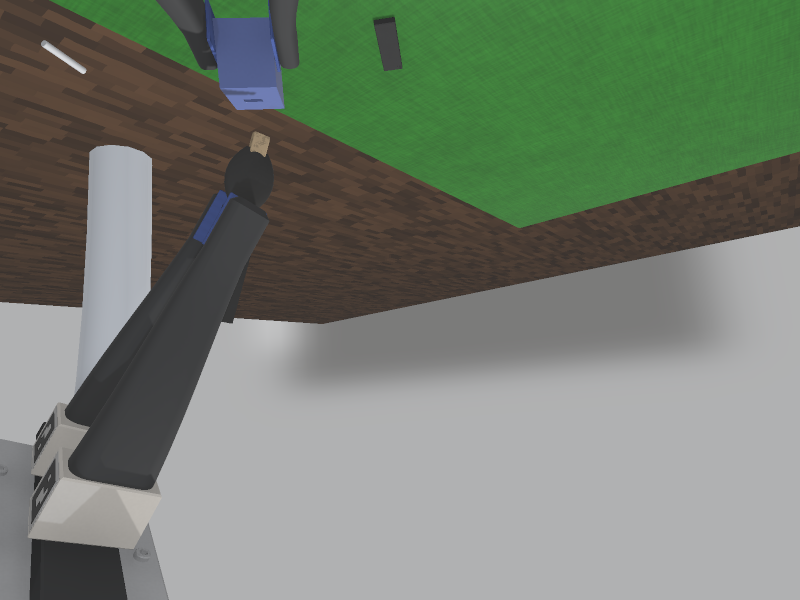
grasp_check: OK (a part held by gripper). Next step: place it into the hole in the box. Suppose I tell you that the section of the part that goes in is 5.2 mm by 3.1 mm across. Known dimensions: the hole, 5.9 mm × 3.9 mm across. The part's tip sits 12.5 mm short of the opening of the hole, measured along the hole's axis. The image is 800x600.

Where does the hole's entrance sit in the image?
(253, 100)
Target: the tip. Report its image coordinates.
(261, 135)
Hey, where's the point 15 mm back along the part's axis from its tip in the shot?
(249, 181)
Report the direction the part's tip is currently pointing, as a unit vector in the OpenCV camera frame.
[0.26, -0.97, -0.01]
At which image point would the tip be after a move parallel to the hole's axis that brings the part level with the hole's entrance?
(257, 93)
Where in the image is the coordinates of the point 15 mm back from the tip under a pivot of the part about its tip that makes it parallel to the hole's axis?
(266, 183)
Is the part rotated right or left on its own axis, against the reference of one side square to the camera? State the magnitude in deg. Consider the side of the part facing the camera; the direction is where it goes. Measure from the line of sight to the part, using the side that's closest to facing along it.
Can't tell exactly from this view: somewhere between 7 degrees left and 21 degrees right. A closer look or another angle would help.
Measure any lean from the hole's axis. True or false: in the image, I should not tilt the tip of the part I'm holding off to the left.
False
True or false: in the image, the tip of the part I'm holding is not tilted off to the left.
True
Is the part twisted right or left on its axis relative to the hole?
Right
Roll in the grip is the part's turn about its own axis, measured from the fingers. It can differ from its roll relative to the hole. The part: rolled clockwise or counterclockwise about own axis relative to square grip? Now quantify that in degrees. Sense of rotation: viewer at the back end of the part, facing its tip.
Hard to tell from this view: probably between 14 degrees clockwise and 14 degrees counterclockwise. A closer look or another angle would help.
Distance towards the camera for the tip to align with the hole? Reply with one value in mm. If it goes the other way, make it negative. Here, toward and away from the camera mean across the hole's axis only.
-9.5
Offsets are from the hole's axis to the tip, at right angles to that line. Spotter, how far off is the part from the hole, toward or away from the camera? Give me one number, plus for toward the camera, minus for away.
+9.5 mm
